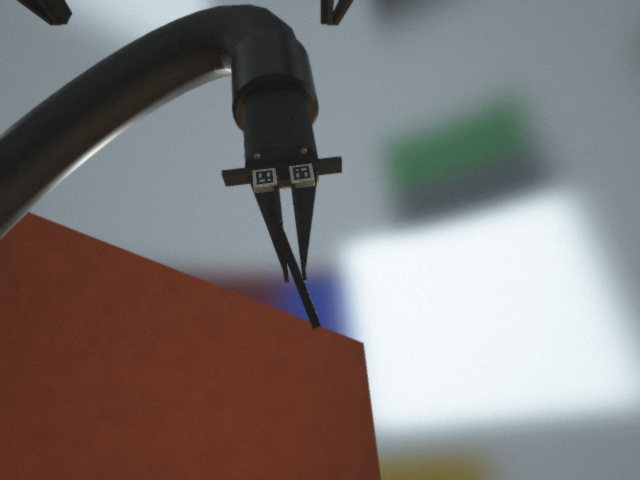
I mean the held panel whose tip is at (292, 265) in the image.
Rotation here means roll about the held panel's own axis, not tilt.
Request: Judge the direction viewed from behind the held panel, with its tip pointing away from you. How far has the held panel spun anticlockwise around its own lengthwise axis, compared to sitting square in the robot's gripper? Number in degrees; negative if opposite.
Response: -14
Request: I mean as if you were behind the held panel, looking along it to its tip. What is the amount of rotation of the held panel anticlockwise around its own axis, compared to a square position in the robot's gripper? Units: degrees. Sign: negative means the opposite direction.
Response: -14
